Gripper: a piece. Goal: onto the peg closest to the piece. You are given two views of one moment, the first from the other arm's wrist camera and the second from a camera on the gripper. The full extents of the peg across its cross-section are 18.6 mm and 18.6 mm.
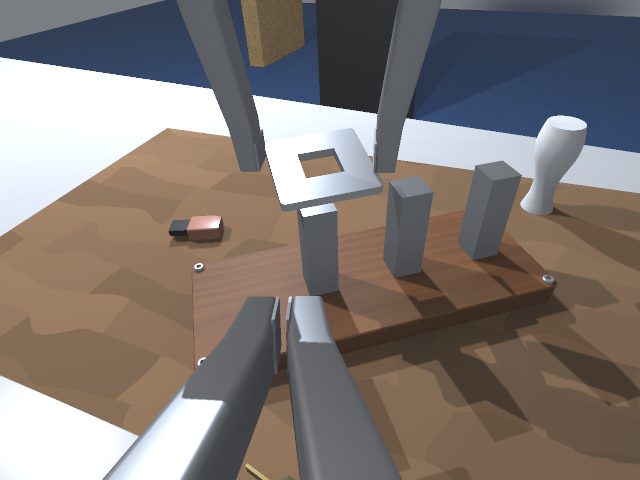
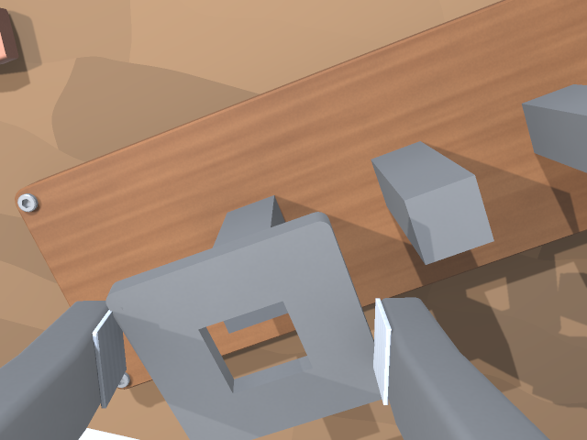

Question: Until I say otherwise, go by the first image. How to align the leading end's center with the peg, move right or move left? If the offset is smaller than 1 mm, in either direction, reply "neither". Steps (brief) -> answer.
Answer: Leading end at x=320, y=170, peg at x=315, y=204
Gap along the axis ≈ 21.7 mm
Pushed straight on, it lands at x=322, y=205
Its miss has a component of 6.3 px right
Scale that way ≈ 1.84 px/mm
Offset = 6.3 / 1.84 = 3.4 mm
So: Left
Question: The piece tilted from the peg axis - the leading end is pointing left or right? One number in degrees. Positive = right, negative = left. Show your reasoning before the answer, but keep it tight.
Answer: Leading end at x=320, y=170
10 mm back along its center line: x=320, y=154
If it were straight, that would be at x=319, y=152
The difference has a component of 0.5 px right
At about 2.04 px/mm, that's 0.5 / 2.04 = 0.2 mm
Its back end leans asin(0.2 / 10) = 1° that way, so its leading end points left
So: -1
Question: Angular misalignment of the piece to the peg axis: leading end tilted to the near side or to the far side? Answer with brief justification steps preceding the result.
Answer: Leading end at x=320, y=170
10 mm back along its center line: x=320, y=154
If it were straight, that would be at x=319, y=152
The difference has a component of 1.6 px to the near side
At about 0.96 px/mm, that's 1.6 / 0.96 = 1.7 mm
Its back end leans asin(1.7 / 10) = 10° that way, so its leading end points to the far side
So: Far side
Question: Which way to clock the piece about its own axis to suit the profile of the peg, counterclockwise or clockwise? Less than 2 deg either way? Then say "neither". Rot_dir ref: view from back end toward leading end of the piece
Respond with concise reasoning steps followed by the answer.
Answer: Across its leading end, its midline runs from x=272, y=179 to x=366, y=162
Matched to the peg, that would run from x=272, y=179 to x=366, y=161
So it's rolled about 0°
So: neither
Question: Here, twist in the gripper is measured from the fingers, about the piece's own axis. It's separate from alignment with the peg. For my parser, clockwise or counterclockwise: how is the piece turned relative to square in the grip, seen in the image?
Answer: counterclockwise
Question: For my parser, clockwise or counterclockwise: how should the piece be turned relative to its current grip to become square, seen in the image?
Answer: clockwise
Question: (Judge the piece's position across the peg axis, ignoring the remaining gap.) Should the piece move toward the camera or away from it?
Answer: away
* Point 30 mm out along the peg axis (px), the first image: x=312, y=154
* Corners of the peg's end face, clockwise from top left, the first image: x=295, y=198, x=327, y=192, x=337, y=210, x=303, y=217
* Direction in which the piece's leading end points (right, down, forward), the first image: [0.02, 0.65, 0.76]
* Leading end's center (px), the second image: x=257, y=335
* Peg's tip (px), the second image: x=248, y=292
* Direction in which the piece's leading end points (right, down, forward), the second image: [-0.05, -0.43, 0.90]
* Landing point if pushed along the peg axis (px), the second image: x=261, y=297
